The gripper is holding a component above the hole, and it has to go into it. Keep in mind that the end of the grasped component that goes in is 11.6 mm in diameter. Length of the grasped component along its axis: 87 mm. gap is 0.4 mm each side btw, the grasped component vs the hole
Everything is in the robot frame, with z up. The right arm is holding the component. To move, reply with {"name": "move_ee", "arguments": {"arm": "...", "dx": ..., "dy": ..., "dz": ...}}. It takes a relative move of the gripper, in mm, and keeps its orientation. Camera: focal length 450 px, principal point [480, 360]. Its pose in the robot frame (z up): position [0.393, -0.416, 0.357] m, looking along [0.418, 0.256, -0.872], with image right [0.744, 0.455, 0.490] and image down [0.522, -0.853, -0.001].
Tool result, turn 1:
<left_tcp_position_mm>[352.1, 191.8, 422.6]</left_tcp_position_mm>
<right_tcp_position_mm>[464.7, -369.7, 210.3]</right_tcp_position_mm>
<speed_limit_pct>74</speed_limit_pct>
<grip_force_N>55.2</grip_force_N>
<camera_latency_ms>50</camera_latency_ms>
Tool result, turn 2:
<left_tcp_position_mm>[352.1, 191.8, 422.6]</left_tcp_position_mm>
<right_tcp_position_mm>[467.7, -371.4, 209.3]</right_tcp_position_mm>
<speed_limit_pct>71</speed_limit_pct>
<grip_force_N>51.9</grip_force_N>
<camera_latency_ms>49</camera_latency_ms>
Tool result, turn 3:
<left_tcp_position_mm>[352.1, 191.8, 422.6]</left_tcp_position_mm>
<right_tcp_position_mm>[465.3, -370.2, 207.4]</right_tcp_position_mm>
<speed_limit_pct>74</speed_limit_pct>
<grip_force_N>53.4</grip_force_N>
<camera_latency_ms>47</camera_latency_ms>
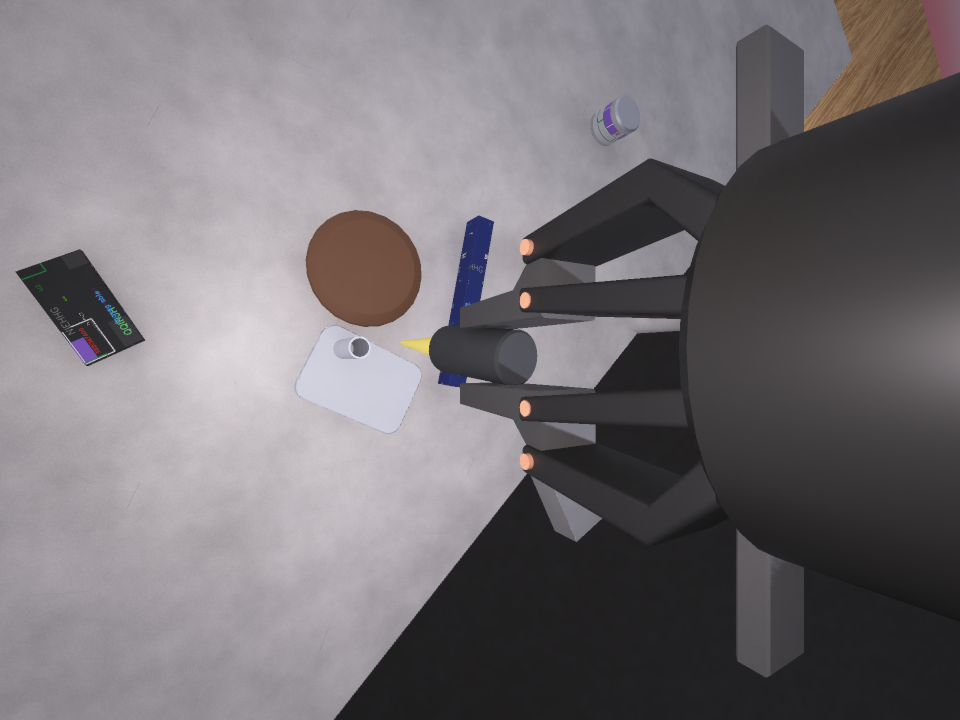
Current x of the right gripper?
465.3
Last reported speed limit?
74%
